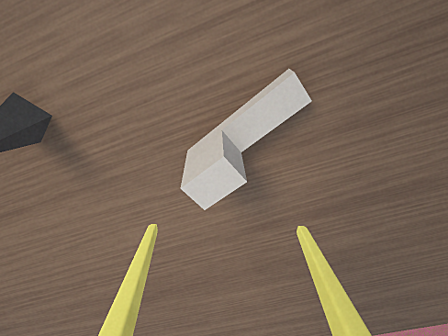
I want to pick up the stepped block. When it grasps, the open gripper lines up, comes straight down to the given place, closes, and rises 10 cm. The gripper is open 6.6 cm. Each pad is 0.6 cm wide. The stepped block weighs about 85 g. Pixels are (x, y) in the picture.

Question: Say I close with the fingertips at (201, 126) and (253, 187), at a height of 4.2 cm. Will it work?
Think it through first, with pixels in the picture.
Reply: Way in: clear.
The fingers overlap it by 2.1 cm from their tips.
Width at the pads: 2.6 cm
Once gripped, the pads press on it head-on.
Weight: about 85 g
Center of mass: (228, 148), 0.1 cm horizontally from the middle of where it's gripped
The pads can hold that.
Answer: Yes
